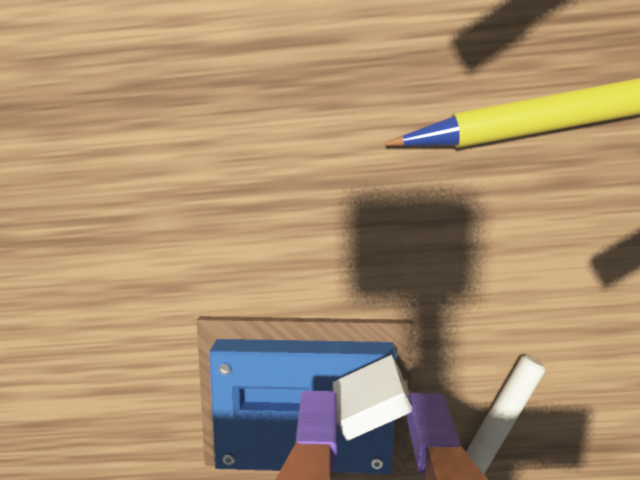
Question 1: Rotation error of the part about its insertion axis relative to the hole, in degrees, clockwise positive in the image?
-28

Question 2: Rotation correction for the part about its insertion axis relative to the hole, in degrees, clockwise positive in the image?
+28

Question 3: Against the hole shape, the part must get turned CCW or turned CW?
CW

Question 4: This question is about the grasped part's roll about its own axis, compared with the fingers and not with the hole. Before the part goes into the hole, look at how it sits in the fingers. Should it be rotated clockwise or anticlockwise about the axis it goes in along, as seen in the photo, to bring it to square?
It should be rotated clockwise.

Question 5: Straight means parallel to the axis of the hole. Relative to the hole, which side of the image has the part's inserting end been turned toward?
Left

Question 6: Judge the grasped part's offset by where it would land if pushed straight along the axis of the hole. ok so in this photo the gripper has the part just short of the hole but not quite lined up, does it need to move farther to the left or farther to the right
farther to the left

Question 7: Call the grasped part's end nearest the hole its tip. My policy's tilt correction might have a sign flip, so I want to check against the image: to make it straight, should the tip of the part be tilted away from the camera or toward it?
The tip should be tilted away from the camera.

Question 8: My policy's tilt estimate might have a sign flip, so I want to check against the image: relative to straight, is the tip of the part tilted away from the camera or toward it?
The tip is tilted toward the camera.

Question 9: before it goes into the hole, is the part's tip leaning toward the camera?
yes

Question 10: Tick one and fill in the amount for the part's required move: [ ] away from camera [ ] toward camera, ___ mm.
Away from camera, 14.6 mm

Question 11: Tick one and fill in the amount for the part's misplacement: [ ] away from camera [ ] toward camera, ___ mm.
Toward camera, 14.6 mm

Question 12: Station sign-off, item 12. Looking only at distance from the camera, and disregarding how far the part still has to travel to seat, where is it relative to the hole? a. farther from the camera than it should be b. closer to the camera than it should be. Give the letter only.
b
